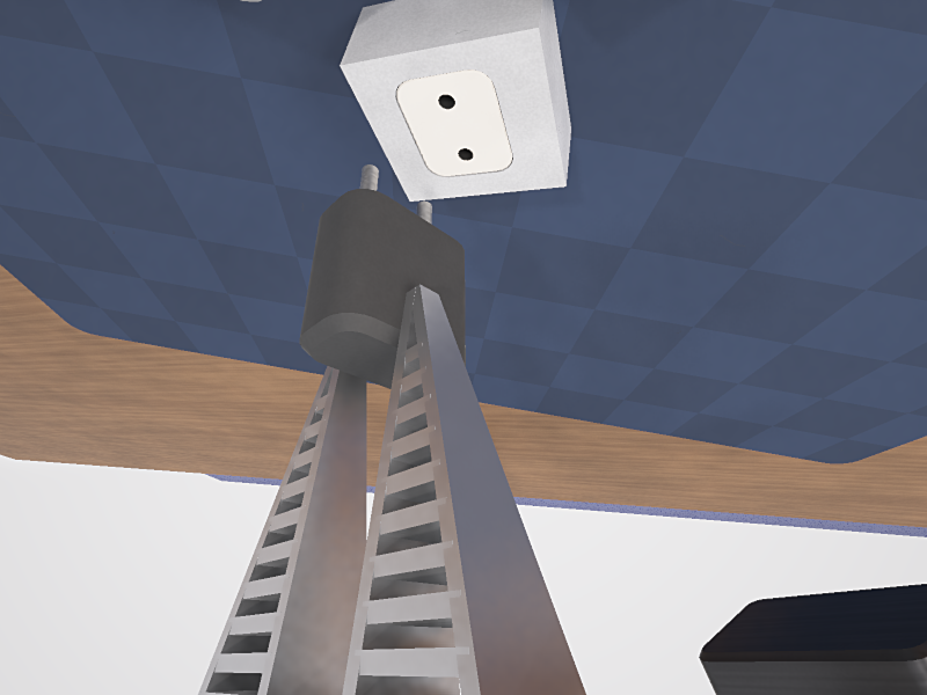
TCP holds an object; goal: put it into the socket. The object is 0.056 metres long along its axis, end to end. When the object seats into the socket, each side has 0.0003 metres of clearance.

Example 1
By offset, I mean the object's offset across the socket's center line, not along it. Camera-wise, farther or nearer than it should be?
Farther
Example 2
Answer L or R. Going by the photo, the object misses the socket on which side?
L
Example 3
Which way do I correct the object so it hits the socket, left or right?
right
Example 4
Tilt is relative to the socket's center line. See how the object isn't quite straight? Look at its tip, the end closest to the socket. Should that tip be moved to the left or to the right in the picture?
Right
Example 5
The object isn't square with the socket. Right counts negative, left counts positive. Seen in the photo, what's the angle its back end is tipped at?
-8.2°
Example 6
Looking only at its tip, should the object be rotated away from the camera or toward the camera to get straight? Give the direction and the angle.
Toward the camera, 4.4°
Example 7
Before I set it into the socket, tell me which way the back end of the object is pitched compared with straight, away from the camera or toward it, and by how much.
Toward the camera by 4.4°
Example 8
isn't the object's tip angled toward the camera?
no
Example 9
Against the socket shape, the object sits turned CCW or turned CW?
CCW
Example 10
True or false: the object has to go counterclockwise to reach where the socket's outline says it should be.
False.
